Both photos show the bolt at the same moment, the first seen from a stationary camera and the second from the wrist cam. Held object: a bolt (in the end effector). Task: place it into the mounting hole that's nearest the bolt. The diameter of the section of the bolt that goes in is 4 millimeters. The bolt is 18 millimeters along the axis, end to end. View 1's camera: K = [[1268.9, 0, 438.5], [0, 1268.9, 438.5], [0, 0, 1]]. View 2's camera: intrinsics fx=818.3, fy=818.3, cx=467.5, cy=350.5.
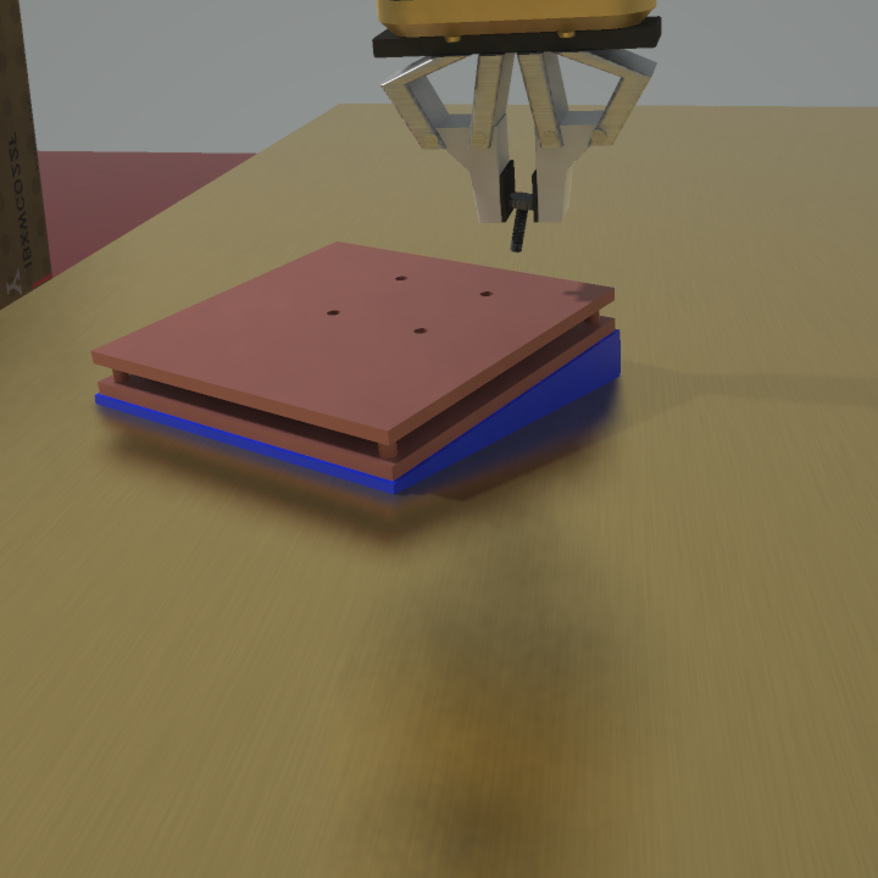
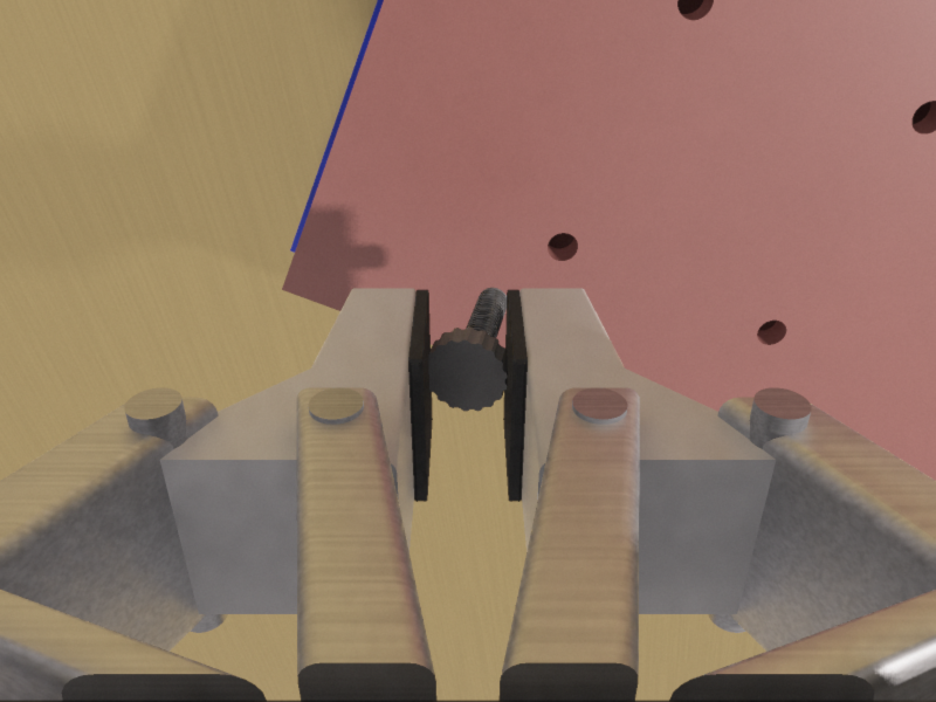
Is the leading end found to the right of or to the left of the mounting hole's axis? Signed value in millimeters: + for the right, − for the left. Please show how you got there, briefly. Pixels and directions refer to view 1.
Leading end at (515,250), mounting hole at (486,293)
Gap along the axis ≈ 14.8 mm
Pushed straight in, it lands at (517,293)
Its miss has a component of 31.2 px to the right
Scale that way ≈ 3.01 px/mm
Offset = 31.2 / 3.01 = 10.4 mm
Answer: 10.4
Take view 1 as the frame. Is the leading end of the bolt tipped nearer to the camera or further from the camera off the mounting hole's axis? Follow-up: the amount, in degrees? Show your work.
If it were straight, the bolt would be seen about 72° from end-on
It's seen about 70° from end-on
Its rear end leans 72 - 70 = 2° nearer to the camera, so its leading end points further from the camera
Answer: further, 2°
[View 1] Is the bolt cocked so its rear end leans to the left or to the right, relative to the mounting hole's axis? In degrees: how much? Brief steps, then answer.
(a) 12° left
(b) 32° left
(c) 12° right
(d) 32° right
Leading end at (515,250)
10 mm back along its center line: (520,221)
If it were straight, that would be at (514,221)
The difference has a component of 6.1 px to the right
At about 3.11 px/mm, that's 6.1 / 3.11 = 2.0 mm
Its rear end leans asin(2.0 / 10) = 12° that way, so its leading end points to the left
Answer: c
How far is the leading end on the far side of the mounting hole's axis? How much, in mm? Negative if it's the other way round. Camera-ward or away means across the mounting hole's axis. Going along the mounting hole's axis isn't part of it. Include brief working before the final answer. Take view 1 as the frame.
View 1: leading end at (515,250), mounting hole at (486,293)
View 2: leading end at (493,300), mounting hole at (562,247)
Let g be the gap along the axis, d the offset away from view 1's camera, and s the offset to the right in view 1
s ≈ 10.4 mm
In view 1 it looks 13.4 mm out along the axis: 0.94 g + 0.34 d = 13.4
In view 2 it looks 4.5 mm out along the axis: 0.43 g + 0.9 d - 0.06 s = 4.5
Solving: g = 14.7 mm, d = -1.4 mm
Answer: -1.4
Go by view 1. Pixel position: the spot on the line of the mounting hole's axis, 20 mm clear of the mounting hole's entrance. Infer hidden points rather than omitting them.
(483,236)
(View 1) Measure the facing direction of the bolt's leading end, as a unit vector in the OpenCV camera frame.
[-0.12, 0.87, 0.48]
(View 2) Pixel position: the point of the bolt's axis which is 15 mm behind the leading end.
(470,361)
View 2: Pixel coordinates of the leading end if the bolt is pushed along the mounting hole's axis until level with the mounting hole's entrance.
(490,251)
